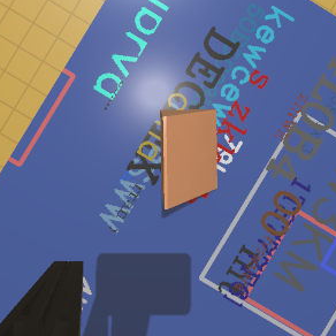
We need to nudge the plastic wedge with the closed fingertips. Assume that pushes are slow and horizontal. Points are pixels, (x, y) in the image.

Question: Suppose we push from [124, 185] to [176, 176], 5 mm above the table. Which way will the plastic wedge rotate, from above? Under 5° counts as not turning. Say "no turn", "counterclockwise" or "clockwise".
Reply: counterclockwise
